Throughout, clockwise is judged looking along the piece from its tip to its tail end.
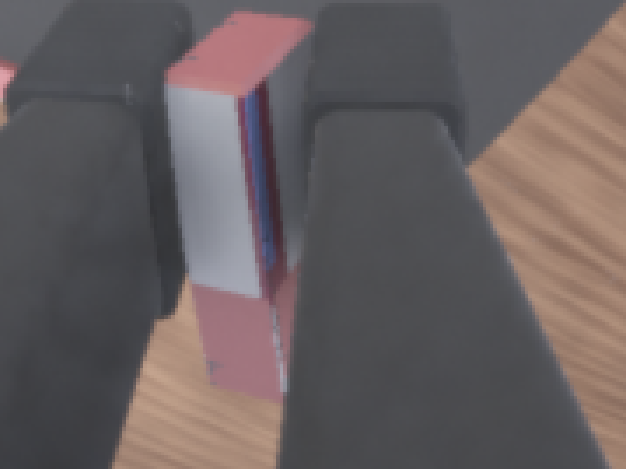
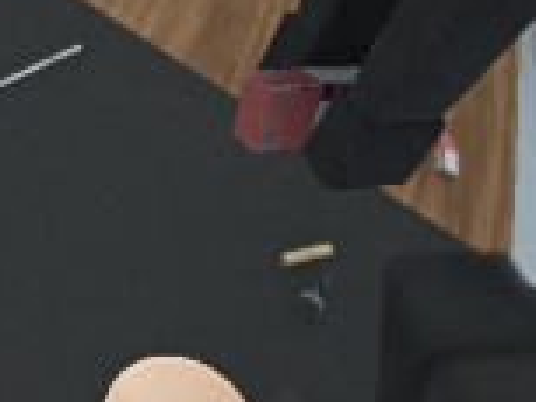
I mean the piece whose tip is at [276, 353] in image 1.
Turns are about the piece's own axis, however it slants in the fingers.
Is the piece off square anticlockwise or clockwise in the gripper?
anticlockwise
